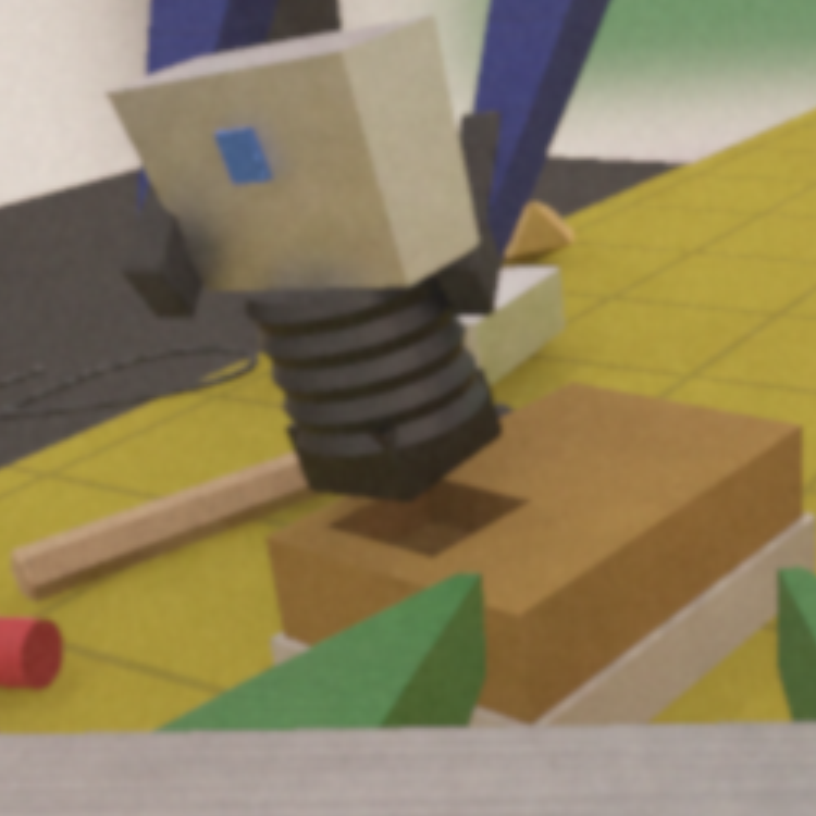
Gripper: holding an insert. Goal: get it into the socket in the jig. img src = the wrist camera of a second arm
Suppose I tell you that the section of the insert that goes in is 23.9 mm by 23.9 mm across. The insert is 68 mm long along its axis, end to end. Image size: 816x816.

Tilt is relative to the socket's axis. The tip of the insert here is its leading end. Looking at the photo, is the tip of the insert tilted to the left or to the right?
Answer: To the right.
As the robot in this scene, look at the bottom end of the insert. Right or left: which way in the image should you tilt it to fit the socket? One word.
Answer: left
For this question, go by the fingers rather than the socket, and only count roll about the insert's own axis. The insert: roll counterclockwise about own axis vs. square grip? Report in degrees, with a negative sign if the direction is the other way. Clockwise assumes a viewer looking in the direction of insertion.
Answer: -26
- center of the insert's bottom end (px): (408, 465)
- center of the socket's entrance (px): (429, 513)
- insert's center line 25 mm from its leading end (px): (358, 326)
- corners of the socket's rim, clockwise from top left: (324, 526), (425, 474), (531, 500), (433, 558)
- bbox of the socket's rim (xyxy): [324, 474, 531, 558]
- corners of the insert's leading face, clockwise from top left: (315, 493), (406, 431), (500, 437), (410, 503)
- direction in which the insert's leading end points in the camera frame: [0.24, 0.86, 0.44]
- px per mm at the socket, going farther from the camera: 2.4
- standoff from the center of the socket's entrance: 9 mm
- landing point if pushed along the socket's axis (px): (415, 513)
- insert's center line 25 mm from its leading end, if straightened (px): (388, 320)
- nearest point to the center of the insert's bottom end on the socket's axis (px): (422, 465)
